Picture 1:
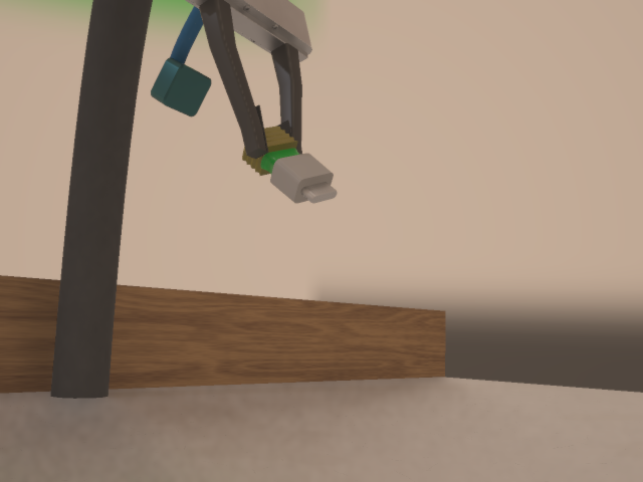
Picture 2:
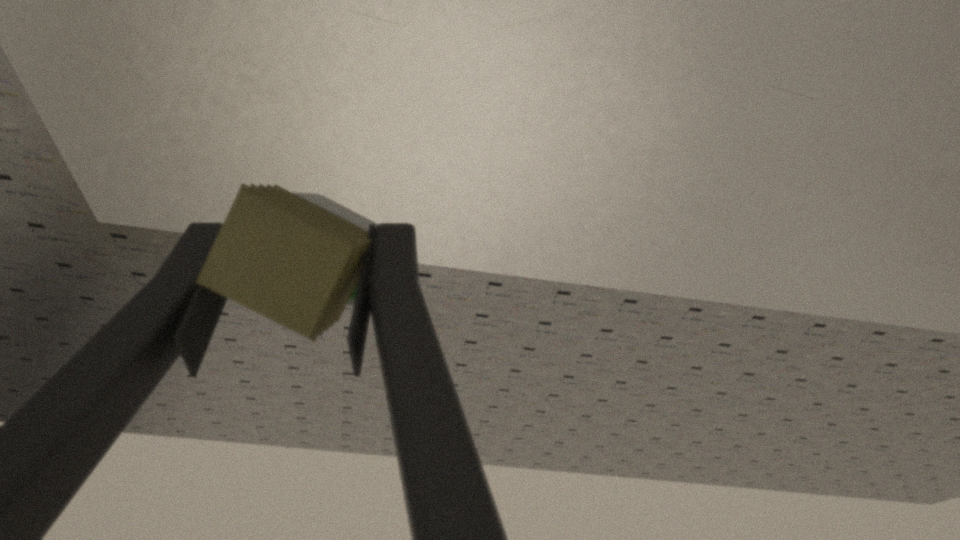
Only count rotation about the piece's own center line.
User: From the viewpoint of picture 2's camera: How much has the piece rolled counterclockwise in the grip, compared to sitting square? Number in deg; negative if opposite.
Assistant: -27

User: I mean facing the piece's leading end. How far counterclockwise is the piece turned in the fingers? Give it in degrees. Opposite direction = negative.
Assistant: 27

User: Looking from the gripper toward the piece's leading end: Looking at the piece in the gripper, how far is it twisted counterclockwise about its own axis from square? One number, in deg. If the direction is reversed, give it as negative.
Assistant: -27

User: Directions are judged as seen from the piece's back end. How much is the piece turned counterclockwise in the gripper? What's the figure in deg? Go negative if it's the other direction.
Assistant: -27
